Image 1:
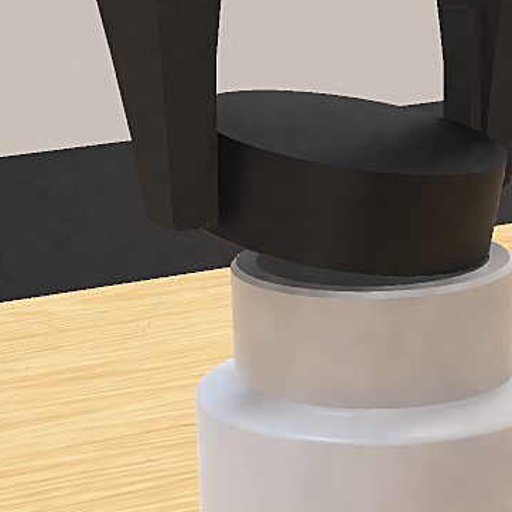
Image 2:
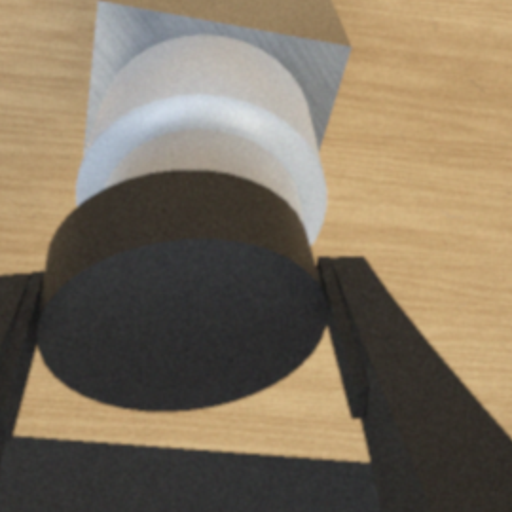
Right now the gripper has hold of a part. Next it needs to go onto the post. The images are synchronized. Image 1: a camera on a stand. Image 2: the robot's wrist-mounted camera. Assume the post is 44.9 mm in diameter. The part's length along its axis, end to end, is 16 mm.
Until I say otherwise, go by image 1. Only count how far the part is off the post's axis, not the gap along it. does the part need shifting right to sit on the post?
yes
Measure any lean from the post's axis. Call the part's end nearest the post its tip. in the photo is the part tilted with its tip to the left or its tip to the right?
left
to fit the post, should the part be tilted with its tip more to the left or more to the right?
right
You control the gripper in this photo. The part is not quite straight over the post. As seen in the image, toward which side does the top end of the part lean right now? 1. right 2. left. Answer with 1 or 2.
1
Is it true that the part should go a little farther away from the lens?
No
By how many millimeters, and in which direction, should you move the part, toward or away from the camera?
3 mm toward the camera
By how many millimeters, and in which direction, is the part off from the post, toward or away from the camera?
3 mm away from the camera
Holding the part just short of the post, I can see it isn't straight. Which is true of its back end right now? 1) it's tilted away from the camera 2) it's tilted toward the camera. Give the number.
2
